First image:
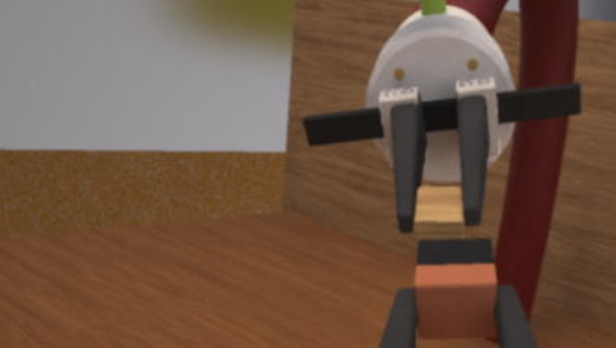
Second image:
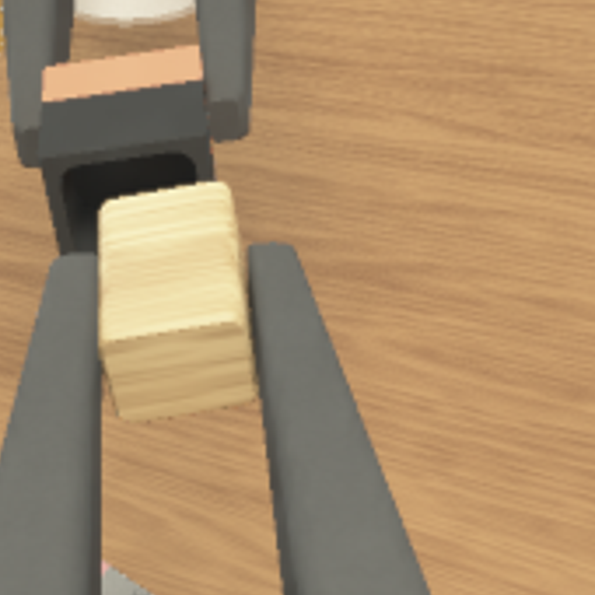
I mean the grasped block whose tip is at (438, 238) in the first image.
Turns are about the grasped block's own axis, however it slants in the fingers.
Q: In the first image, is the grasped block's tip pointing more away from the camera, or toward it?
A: Toward

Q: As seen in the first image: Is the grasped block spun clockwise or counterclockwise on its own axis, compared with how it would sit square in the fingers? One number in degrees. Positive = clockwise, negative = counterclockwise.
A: 8

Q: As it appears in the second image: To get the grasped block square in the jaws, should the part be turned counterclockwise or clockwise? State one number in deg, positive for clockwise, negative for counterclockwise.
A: 8

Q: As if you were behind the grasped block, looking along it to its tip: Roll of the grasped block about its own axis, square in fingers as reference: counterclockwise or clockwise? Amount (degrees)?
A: Counterclockwise, 8 deg

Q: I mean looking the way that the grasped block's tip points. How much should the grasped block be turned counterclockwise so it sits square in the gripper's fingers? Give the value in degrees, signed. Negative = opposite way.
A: -8
